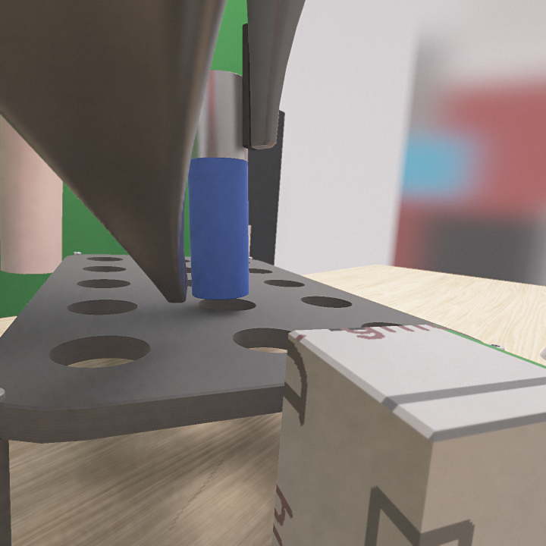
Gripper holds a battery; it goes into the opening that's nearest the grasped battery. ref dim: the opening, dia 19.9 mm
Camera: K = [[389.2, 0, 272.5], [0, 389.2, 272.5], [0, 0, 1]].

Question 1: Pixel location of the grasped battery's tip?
[220, 294]

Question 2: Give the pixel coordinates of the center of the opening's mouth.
[227, 303]

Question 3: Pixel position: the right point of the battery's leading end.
[249, 293]

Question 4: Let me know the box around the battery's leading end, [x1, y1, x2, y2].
[192, 288, 249, 300]

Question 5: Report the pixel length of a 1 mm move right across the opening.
2.9

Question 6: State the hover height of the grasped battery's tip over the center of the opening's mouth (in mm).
5 mm

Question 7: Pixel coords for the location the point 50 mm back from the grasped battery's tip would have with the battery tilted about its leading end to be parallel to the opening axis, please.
[229, 133]

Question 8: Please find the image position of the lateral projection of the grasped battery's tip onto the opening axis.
[228, 289]

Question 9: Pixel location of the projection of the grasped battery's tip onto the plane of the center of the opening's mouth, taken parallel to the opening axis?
[220, 309]

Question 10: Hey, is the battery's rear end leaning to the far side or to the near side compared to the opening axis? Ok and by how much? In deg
Near side, 1°

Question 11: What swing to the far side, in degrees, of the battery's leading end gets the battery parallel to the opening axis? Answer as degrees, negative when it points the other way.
-1

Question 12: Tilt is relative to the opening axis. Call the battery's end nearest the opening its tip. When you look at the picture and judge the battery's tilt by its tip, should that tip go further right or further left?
The tip should go further left.

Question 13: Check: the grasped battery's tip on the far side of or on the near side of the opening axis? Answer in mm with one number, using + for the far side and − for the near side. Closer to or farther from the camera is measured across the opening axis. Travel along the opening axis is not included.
-8
